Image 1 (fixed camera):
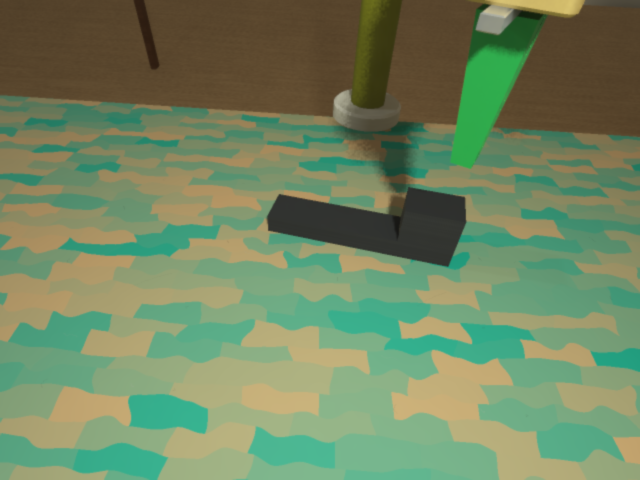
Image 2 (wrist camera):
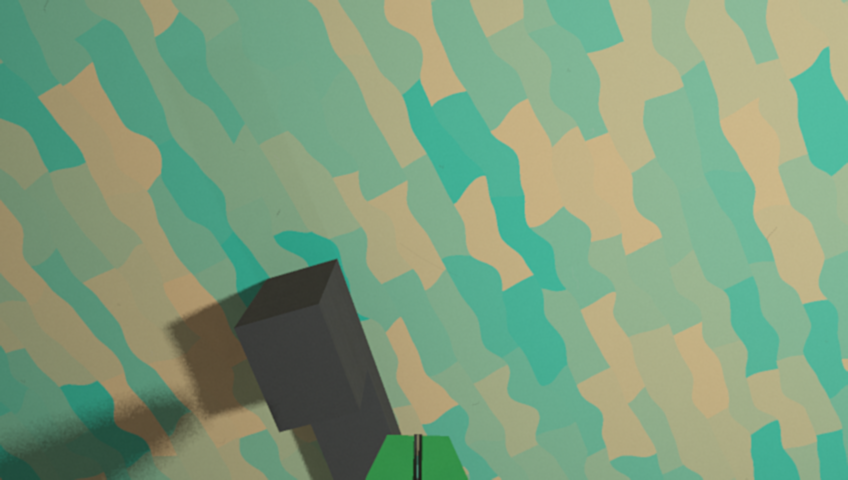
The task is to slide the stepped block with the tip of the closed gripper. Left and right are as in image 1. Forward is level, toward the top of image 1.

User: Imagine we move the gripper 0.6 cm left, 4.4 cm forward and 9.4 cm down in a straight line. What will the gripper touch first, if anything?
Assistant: The stepped block
